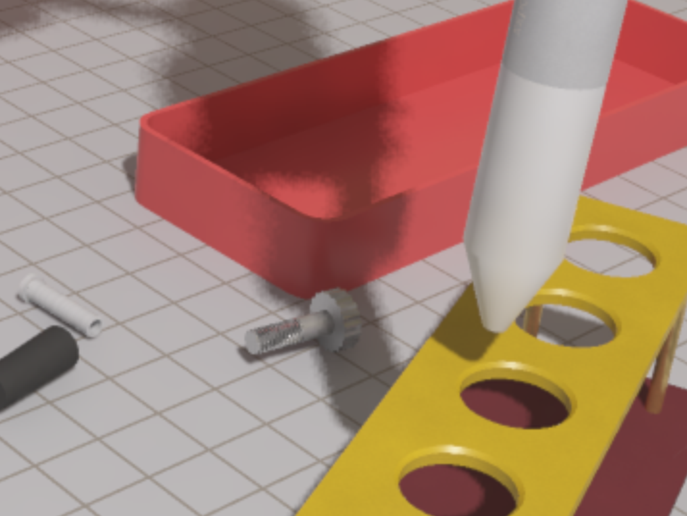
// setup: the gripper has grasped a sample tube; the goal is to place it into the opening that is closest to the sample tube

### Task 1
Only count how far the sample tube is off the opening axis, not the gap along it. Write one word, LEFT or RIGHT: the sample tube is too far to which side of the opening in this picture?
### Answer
LEFT

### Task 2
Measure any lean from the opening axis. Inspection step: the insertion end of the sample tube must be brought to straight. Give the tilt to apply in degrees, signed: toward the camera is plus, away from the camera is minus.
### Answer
-3.0°

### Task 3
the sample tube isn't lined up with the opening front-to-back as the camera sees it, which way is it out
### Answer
back, away from the camera

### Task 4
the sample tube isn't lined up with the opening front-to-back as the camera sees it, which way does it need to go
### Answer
forward, toward the camera

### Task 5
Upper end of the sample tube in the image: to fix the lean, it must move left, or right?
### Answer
left

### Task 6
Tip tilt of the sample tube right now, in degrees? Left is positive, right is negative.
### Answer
+2.2°

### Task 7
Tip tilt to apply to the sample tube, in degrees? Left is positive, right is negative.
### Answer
-2.2°
